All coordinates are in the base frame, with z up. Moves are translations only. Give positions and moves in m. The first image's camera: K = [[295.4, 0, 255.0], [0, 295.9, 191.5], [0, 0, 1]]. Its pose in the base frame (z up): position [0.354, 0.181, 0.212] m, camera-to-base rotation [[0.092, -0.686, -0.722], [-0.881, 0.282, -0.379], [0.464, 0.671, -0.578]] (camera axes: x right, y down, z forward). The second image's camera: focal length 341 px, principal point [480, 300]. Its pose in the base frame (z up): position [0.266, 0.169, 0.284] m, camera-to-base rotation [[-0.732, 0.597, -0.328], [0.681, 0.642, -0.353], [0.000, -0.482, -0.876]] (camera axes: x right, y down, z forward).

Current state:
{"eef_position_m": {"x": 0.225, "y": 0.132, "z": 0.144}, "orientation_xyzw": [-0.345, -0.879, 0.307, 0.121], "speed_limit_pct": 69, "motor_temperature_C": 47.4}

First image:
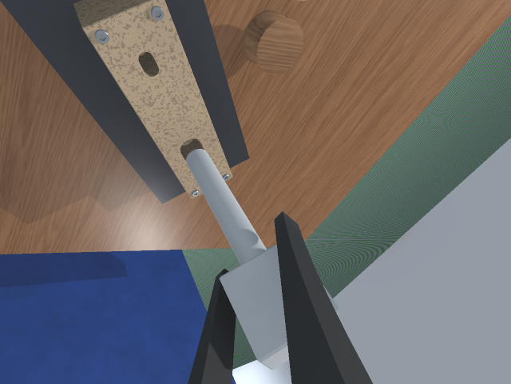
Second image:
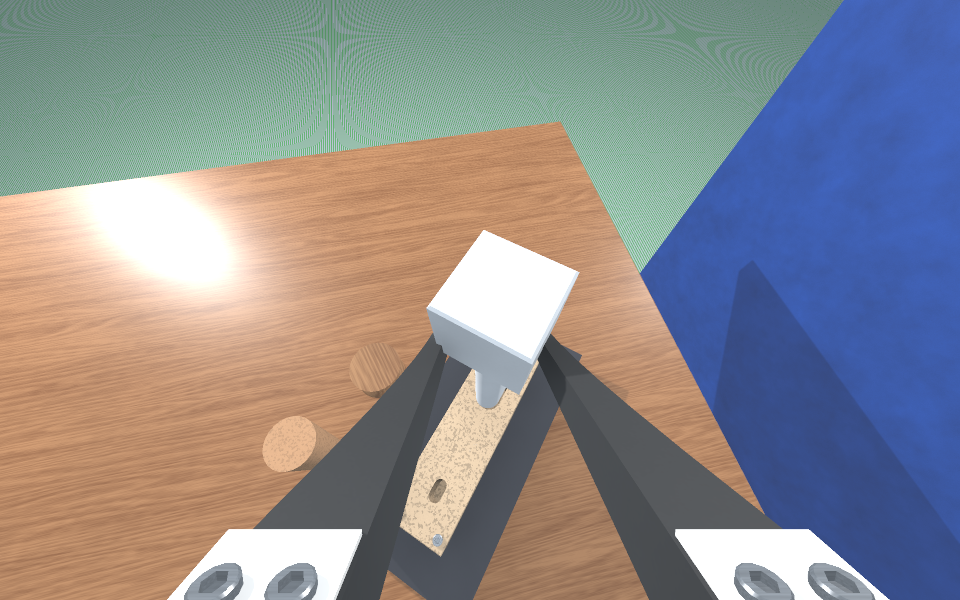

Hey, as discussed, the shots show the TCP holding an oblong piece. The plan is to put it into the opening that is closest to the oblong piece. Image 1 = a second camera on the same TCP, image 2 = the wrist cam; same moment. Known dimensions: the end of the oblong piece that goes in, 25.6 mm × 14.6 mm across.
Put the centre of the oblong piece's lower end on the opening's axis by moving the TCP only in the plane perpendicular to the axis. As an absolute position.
{"x": 0.223, "y": 0.131, "z": 0.144}
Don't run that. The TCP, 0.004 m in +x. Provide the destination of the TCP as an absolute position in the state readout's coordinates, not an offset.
{"x": 0.229, "y": 0.132, "z": 0.144}
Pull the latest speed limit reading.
69%
